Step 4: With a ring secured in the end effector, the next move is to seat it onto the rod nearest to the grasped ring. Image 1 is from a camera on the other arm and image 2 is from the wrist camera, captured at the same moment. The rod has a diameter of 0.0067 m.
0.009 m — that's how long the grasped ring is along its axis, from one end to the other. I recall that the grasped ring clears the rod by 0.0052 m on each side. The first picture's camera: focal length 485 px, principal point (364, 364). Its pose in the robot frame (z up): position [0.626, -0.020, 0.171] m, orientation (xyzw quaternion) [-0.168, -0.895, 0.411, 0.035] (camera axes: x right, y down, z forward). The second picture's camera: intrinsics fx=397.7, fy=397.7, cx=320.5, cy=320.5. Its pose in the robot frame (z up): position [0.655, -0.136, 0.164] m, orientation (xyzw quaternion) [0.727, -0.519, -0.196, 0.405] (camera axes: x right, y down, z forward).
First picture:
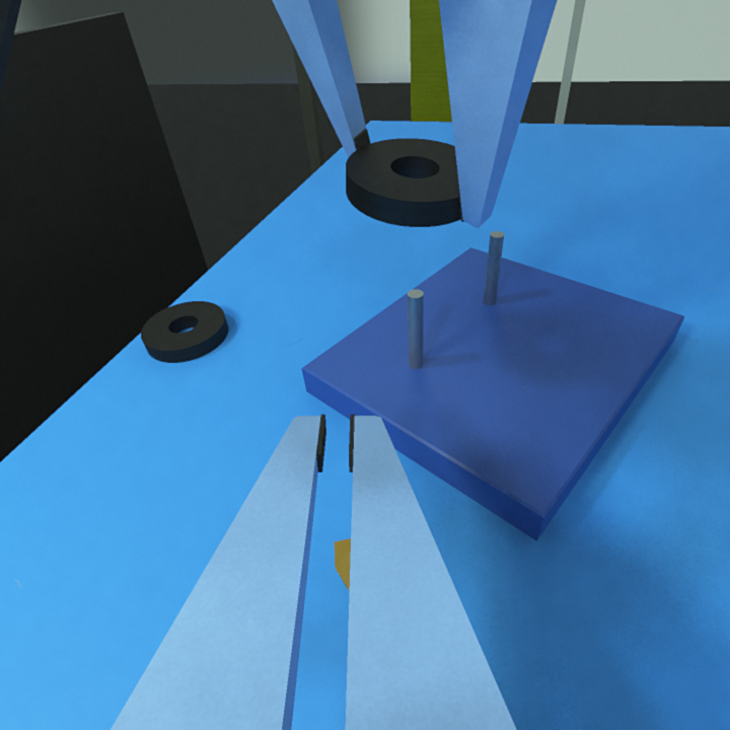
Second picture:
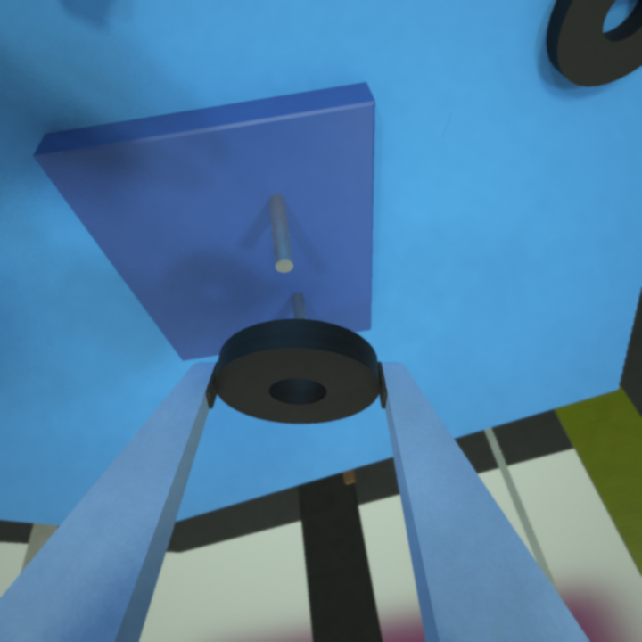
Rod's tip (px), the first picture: (415, 293)
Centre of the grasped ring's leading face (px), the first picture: (412, 191)
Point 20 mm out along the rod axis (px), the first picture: (415, 250)
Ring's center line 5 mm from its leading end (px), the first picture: (413, 178)
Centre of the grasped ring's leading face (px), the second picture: (298, 365)
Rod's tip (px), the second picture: (284, 266)
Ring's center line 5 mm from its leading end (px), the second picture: (298, 379)
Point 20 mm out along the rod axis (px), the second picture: (289, 307)
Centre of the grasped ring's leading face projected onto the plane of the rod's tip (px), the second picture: (287, 266)
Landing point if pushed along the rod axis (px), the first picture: (413, 292)
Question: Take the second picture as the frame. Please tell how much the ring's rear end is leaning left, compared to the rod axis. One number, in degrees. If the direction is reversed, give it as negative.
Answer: 7.8
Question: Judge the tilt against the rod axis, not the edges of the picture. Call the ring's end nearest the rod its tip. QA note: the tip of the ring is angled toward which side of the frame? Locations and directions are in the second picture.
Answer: Right
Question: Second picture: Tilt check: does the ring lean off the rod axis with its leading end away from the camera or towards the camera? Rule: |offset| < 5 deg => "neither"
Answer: neither
